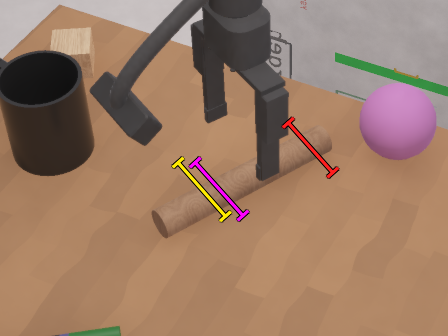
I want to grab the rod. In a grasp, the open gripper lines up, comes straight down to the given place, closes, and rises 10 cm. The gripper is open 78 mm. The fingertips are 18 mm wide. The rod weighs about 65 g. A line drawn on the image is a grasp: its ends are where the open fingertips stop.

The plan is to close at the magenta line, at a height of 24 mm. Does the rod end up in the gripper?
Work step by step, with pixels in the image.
Open fingertips: (195, 162) and (242, 215)
Way in: clear.
The fingers overlap it by 3 mm from their tips.
They meet a corner or a slope.
That's too steep for friction to hold.
Answer: No.
